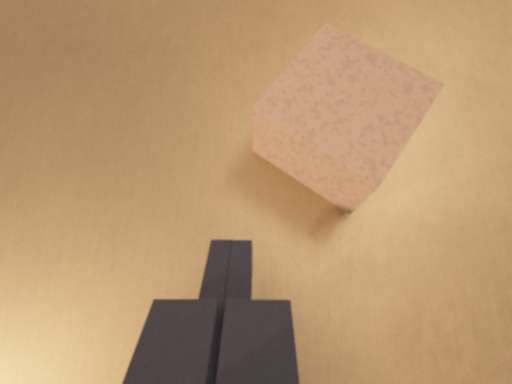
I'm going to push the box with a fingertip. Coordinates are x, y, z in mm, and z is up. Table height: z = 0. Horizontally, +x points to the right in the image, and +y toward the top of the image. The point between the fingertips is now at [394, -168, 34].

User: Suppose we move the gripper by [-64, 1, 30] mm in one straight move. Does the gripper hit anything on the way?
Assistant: No
